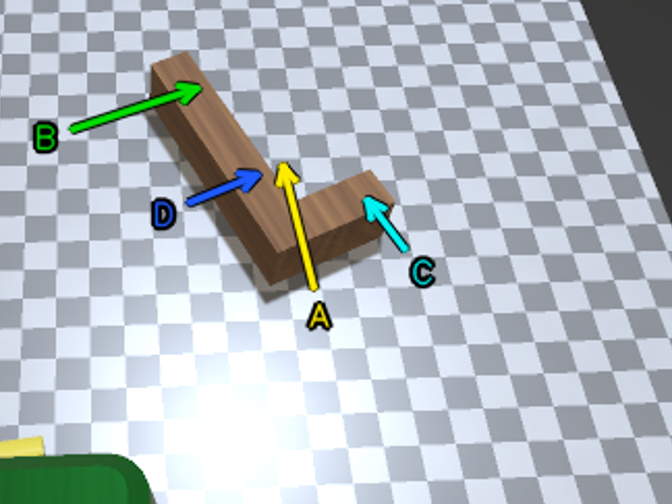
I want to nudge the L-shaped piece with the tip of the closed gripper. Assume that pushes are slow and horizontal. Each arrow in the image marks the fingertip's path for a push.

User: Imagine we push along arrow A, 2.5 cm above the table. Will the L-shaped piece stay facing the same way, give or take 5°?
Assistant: No
